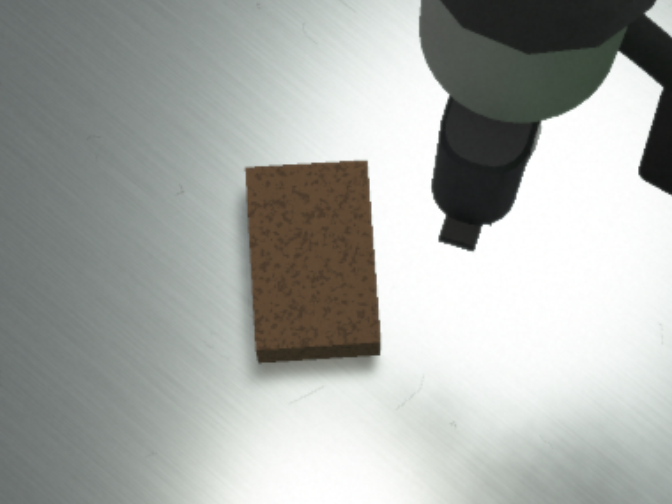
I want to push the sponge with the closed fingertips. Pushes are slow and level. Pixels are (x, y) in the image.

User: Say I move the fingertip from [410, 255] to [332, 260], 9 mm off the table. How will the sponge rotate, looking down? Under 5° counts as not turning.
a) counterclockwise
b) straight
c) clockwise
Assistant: b
